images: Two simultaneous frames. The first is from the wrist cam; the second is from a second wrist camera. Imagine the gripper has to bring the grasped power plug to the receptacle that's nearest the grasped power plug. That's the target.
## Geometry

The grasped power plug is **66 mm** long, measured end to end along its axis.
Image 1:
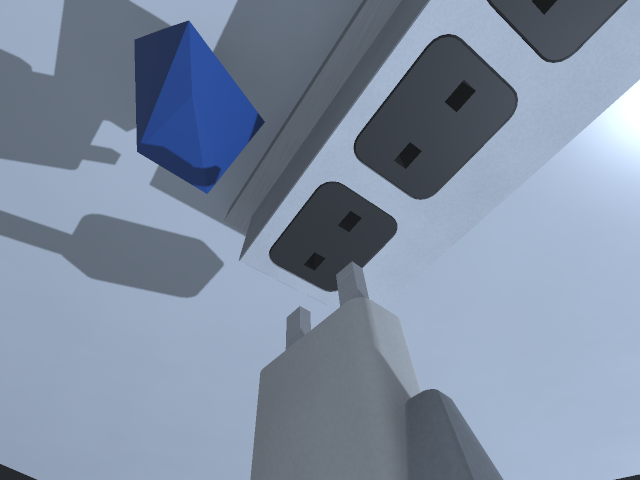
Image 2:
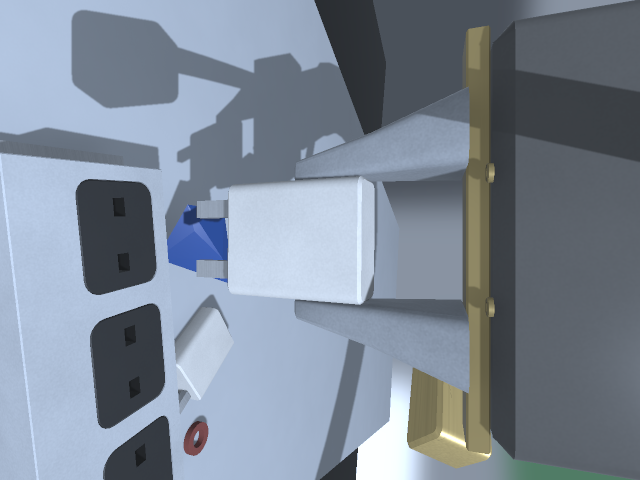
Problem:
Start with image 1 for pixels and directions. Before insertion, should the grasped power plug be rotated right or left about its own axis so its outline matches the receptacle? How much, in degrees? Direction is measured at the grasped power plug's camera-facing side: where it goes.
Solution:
Left, 6 deg

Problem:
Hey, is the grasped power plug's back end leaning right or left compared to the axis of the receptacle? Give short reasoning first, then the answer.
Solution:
Tip at (322, 292)
30 mm back along its center line: (330, 389)
If it were straight, that would be at (323, 386)
The difference has a component of 6.2 px right
At about 4.53 px/mm, that's 6.2 / 4.53 = 1.4 mm
Its back end leans asin(1.4 / 30) = 3° that way, so its tip points left
Answer: Right

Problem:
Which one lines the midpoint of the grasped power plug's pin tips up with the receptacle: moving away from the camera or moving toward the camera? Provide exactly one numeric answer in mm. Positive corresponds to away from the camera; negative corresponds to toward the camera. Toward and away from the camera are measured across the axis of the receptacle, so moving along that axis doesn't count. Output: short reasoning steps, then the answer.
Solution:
Image 1: tip at (322, 292), receptacle at (331, 242)
Image 2: tip at (199, 238), receptacle at (121, 235)
Let g be the gap along the axis, d the offset away from image 1's camera, and s the offset to the right in image 1
s ≈ -3.4 mm
In image 1 it looks 14.3 mm out along the axis: 0.58 g + 0.82 d + 0.02 s = 14.3
In image 2 it looks 25.9 mm out along the axis: 0.66 g - 0.51 d - 0.56 s = 25.9
Solving: g = 32.3 mm, d = -5.3 mm
Answer: 5.3

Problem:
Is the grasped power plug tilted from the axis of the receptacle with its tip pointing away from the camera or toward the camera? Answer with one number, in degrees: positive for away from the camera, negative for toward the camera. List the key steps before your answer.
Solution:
If it were straight, the grasped power plug would be seen about 43° from end-on
It's seen about 45° from end-on
Its back end leans 45 - 43 = 2° away from the camera, so its tip points toward the camera
Answer: -2
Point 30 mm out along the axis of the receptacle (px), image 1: (334, 299)
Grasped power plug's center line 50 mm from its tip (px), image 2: (320, 239)
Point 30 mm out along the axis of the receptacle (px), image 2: (182, 235)
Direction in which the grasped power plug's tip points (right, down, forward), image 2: [-0.92, -0.01, 0.40]
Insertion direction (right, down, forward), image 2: [-0.94, 0.00, 0.34]
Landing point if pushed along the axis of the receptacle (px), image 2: (134, 238)
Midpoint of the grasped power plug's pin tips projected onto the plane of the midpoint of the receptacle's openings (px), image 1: (321, 231)

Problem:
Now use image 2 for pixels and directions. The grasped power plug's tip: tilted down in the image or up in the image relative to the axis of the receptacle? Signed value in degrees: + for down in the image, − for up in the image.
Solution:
0

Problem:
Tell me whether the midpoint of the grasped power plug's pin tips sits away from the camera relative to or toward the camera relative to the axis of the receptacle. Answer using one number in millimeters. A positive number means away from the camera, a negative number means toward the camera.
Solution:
6.1

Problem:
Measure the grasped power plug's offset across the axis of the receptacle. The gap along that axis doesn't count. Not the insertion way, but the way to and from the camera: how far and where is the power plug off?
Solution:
6.1 mm too far from the camera
